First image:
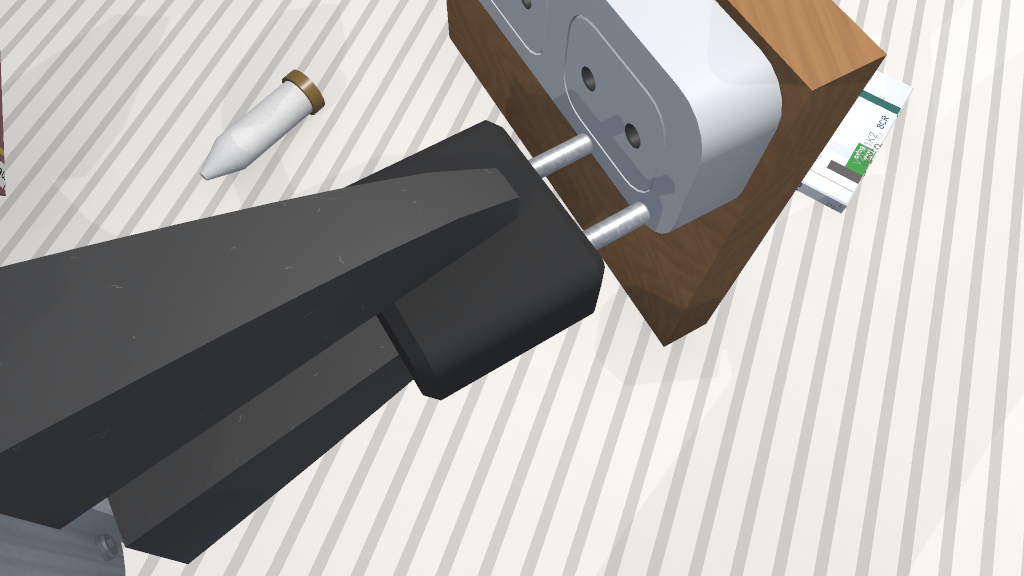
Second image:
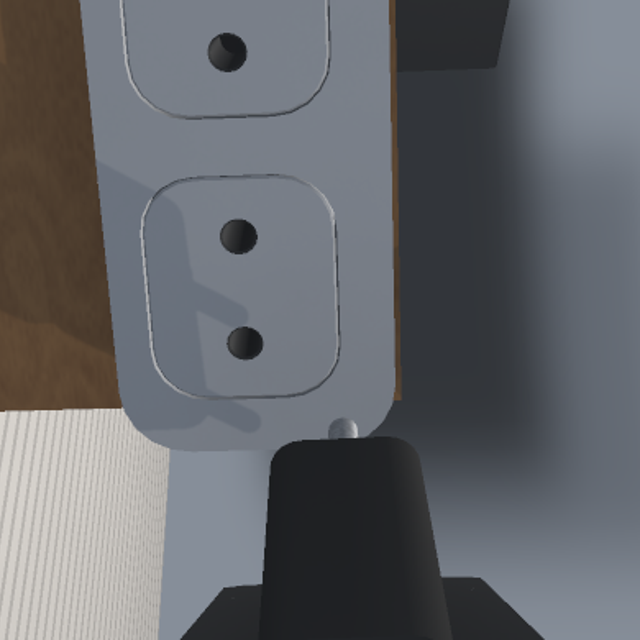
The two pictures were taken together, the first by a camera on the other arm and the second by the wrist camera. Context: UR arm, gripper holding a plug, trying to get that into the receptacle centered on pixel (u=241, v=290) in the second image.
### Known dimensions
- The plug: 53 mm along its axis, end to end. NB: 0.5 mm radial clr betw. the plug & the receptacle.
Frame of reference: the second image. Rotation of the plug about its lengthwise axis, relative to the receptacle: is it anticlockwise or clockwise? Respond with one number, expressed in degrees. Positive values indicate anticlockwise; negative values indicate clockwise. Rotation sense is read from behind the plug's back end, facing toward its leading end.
1
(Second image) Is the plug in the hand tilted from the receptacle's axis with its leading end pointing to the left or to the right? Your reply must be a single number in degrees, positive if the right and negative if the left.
0
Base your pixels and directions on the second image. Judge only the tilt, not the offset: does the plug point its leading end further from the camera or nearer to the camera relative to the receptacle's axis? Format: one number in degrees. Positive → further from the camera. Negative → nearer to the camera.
-2
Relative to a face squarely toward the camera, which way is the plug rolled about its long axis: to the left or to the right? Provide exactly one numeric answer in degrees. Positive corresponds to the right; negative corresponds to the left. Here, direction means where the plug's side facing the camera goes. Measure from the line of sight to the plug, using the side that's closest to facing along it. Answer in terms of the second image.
0
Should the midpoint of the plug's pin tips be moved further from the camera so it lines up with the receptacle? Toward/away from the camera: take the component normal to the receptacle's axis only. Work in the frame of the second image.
no
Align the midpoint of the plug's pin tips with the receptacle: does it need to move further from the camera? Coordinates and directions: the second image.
no
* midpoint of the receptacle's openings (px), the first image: [610, 106]
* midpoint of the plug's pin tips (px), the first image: [615, 175]
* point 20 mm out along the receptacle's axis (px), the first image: [535, 140]
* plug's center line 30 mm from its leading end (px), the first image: [483, 245]
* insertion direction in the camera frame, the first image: [0.87, -0.44, 0.22]
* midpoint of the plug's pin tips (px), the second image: [345, 482]
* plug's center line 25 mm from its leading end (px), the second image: [352, 605]
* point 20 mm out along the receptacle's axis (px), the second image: [231, 346]
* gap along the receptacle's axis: 17 mm
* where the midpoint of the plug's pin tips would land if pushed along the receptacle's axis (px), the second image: [342, 421]
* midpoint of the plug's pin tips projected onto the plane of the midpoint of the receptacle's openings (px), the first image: [687, 141]
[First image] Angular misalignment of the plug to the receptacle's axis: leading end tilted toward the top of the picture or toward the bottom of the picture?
up
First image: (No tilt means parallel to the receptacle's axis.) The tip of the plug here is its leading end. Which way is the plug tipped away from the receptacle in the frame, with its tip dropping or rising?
rising
